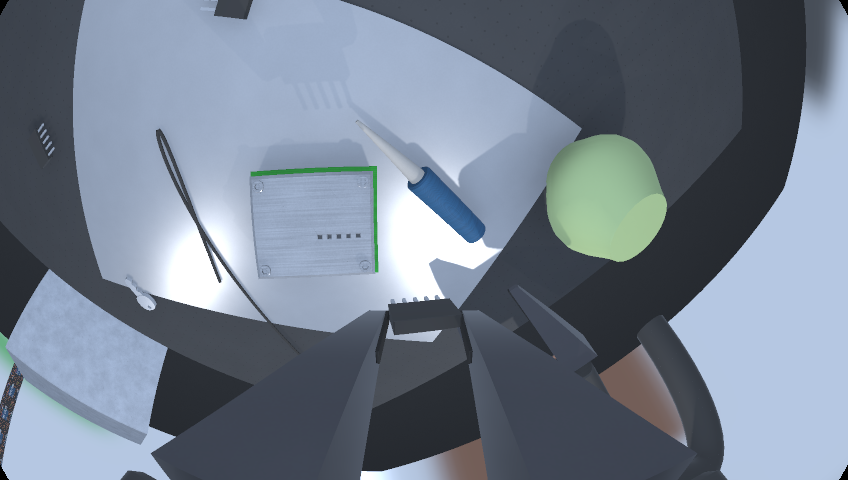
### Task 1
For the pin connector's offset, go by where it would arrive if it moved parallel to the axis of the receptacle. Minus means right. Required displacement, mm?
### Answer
26.2 mm
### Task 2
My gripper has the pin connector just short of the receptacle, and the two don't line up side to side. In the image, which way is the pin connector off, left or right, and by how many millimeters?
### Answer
Right, 26.2 mm
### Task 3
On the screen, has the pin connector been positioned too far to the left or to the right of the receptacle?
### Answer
It has been positioned too far to the right.
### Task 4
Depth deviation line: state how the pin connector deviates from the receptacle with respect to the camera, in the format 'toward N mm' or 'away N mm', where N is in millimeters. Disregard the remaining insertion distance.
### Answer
away 31.2 mm
